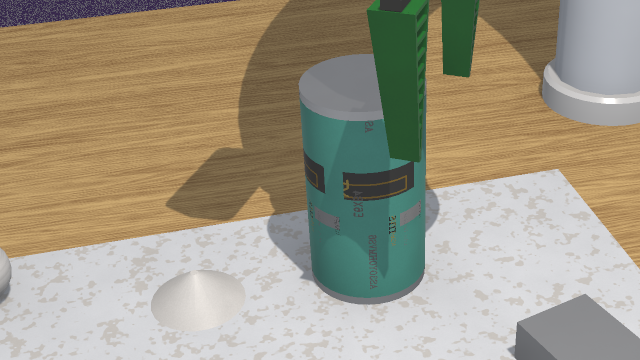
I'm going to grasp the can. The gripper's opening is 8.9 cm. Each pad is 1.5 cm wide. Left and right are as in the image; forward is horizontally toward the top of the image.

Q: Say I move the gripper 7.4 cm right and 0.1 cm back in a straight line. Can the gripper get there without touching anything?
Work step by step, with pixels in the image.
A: Path of the gripper's tip: (432, 113) to (580, 107)
Height above the table: 10.9 cm to 10.9 cm
Nothing is in the way.
Answer: Yes.
